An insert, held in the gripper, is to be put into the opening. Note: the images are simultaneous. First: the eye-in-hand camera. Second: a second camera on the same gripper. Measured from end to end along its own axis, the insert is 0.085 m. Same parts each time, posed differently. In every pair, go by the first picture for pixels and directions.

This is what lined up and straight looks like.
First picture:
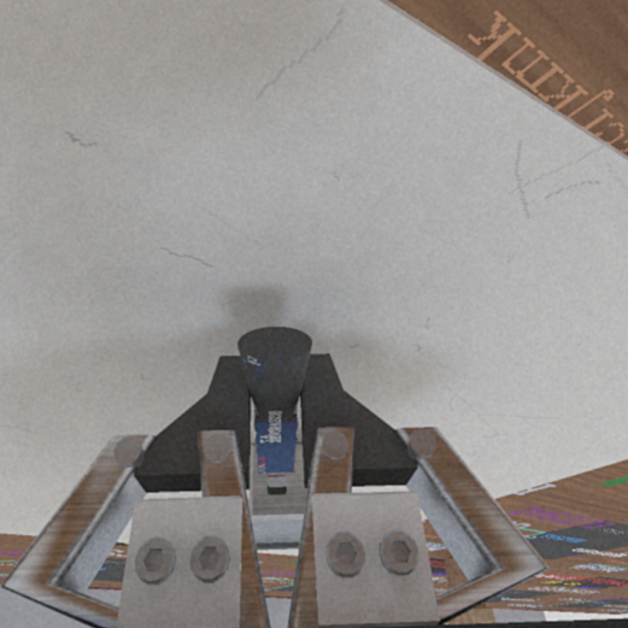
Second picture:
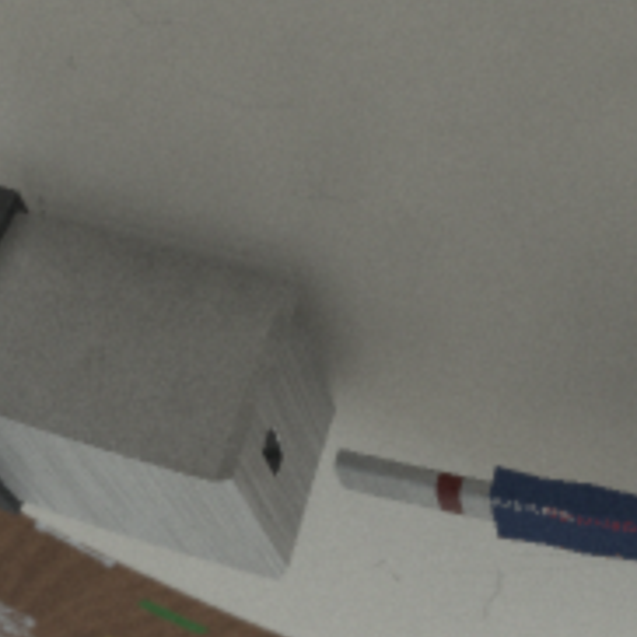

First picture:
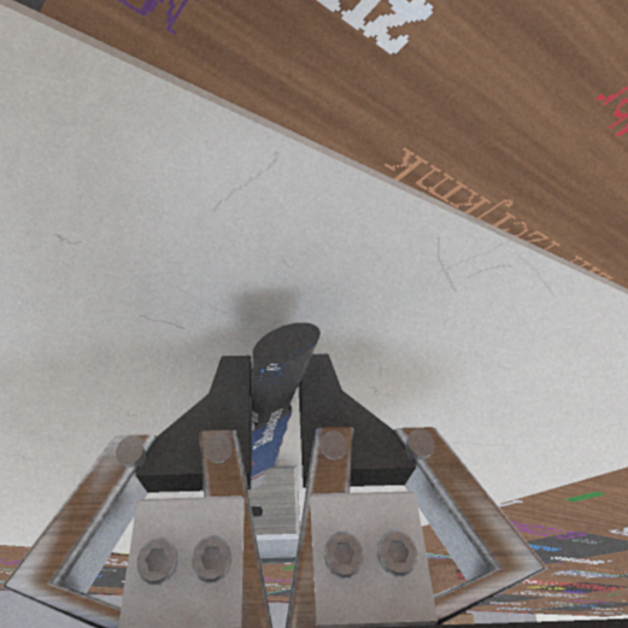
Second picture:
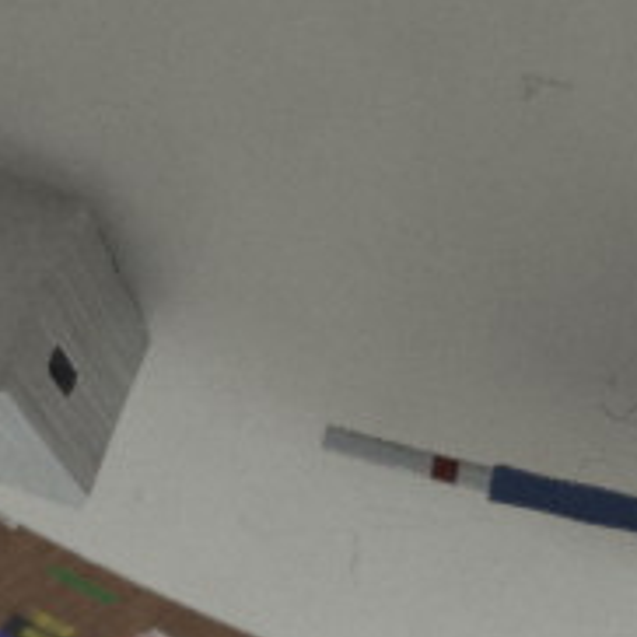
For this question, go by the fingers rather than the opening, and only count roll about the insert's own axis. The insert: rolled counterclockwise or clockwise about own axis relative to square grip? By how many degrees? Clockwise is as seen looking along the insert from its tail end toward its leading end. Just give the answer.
Counterclockwise, 26°

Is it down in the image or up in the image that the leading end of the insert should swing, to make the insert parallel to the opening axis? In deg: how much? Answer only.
0°

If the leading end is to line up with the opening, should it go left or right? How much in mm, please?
Left, 0.8 mm

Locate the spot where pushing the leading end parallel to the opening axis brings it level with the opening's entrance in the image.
[256, 507]

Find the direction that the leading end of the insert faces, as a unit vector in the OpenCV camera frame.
[-0.11, 0.67, 0.73]

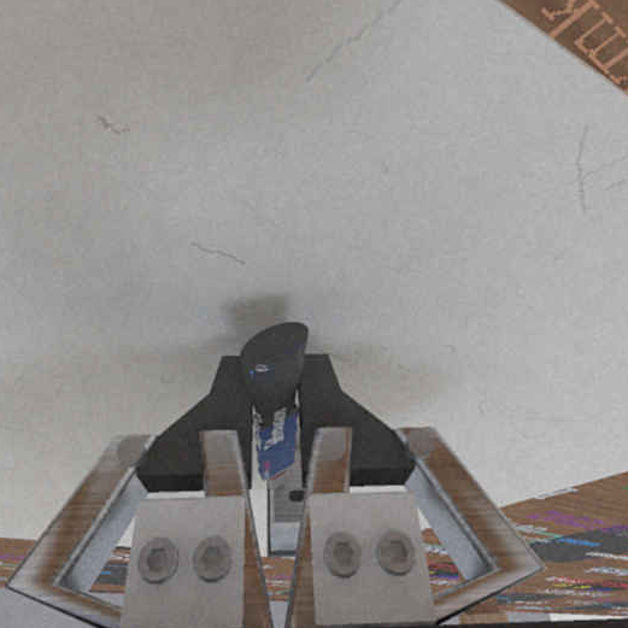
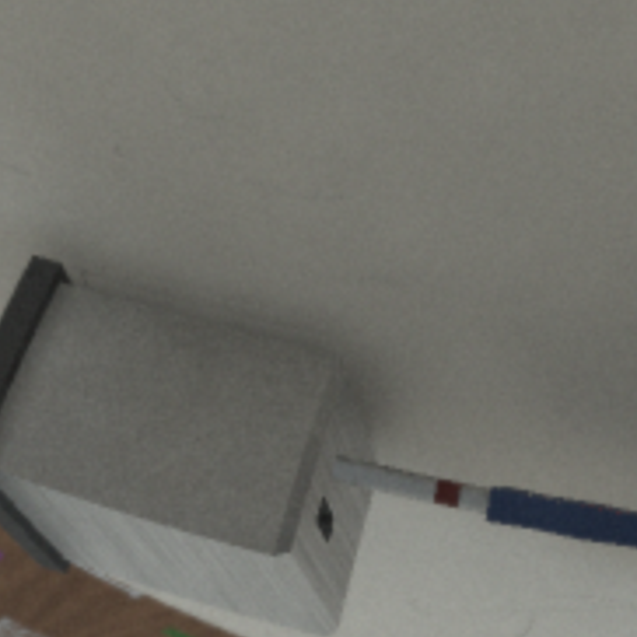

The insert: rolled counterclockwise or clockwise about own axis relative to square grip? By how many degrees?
Counterclockwise, 26°

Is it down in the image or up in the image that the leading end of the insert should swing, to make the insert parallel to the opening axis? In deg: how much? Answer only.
0°

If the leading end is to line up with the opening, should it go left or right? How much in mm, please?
Right, 6.4 mm

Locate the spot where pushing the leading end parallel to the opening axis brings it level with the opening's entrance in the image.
[277, 484]

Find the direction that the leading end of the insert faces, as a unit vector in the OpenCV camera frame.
[-0.01, 0.67, 0.74]

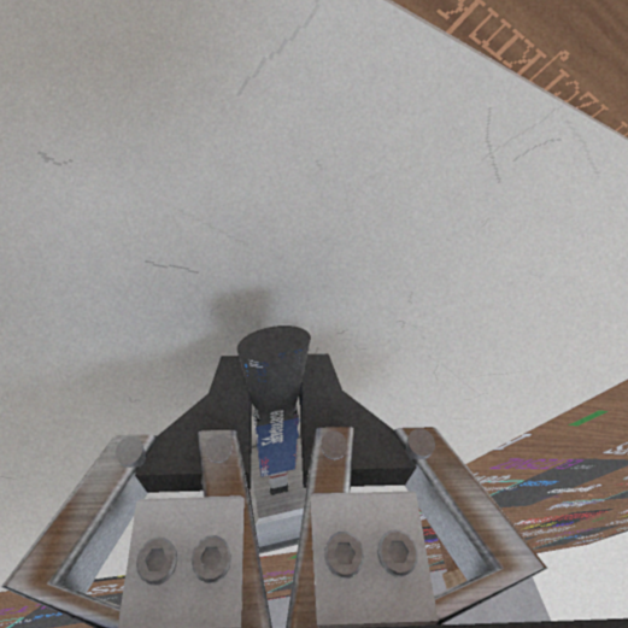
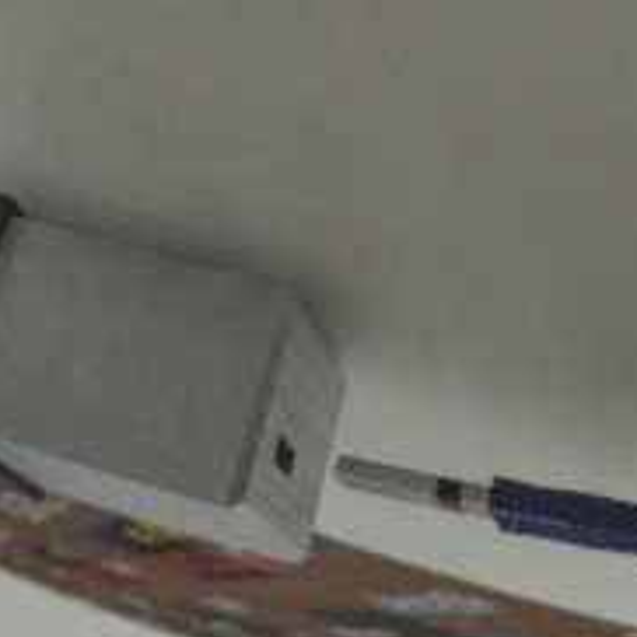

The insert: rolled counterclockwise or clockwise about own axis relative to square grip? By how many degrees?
Counterclockwise, 10°

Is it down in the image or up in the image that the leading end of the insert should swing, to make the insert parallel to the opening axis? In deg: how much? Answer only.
0°

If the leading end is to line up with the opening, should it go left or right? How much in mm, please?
Right, 0.2 mm

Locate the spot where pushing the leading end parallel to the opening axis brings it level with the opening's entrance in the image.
[278, 488]

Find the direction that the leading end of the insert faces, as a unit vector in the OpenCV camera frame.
[0.00, 0.67, 0.74]

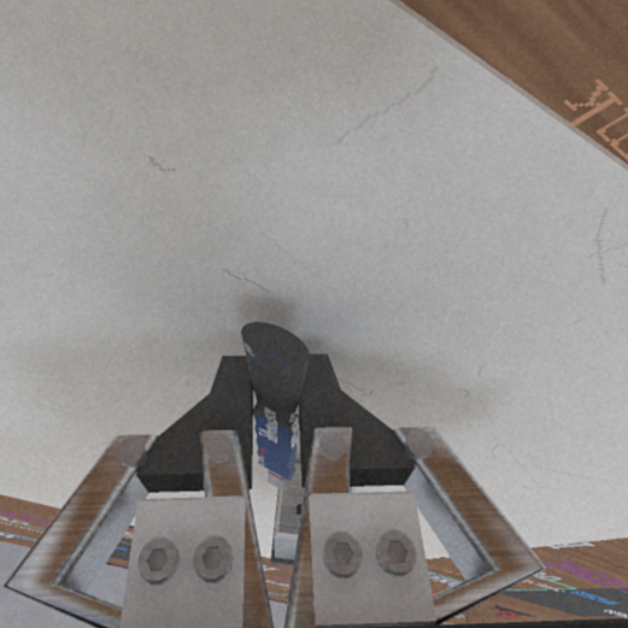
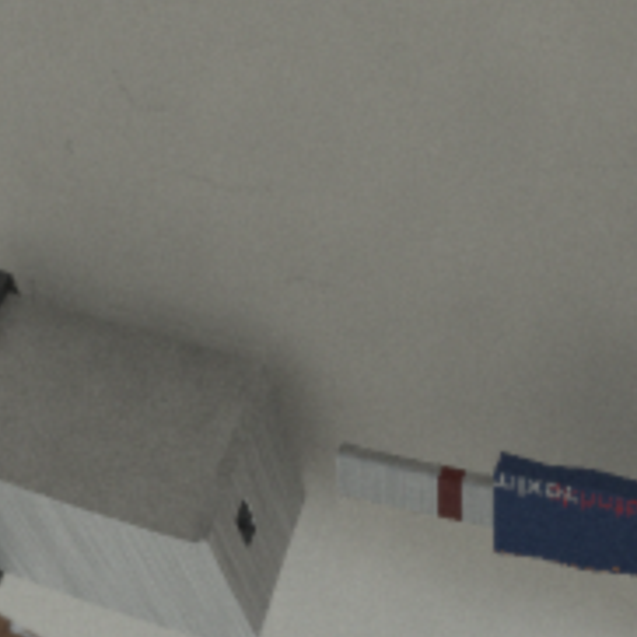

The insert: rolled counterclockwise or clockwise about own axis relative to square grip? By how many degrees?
Clockwise, 28°

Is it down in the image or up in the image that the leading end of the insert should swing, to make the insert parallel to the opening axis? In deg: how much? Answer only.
0°

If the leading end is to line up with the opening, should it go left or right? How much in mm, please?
Right, 8.5 mm

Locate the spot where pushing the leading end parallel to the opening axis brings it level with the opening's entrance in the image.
[277, 492]

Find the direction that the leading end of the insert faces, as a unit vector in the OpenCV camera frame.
[-0.01, 0.67, 0.74]

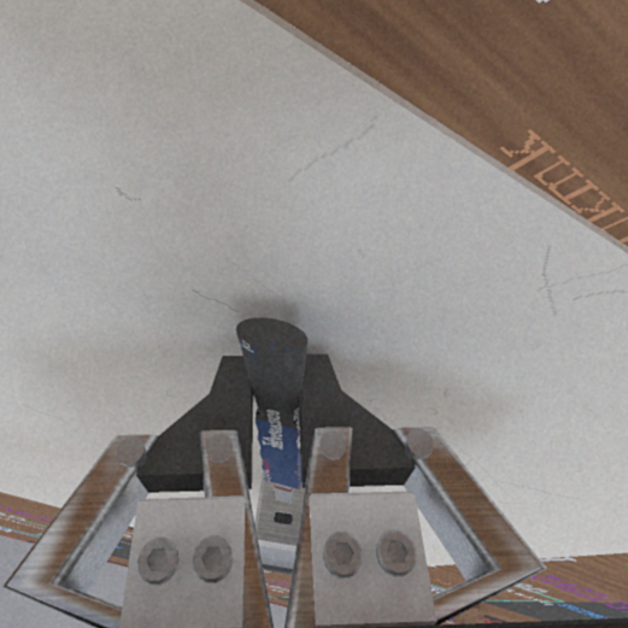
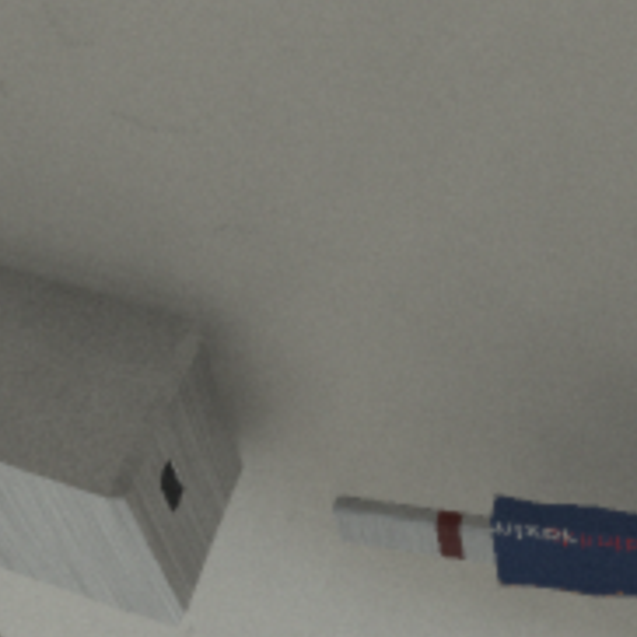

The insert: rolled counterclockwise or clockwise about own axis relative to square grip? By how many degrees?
Clockwise, 17°

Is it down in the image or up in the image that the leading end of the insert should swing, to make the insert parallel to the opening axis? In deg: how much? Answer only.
Up, 4°

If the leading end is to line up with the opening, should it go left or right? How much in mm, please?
Left, 0.3 mm

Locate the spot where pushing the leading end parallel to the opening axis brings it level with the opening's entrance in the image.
[284, 512]

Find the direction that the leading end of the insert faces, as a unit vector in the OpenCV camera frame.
[0.02, 0.72, 0.69]
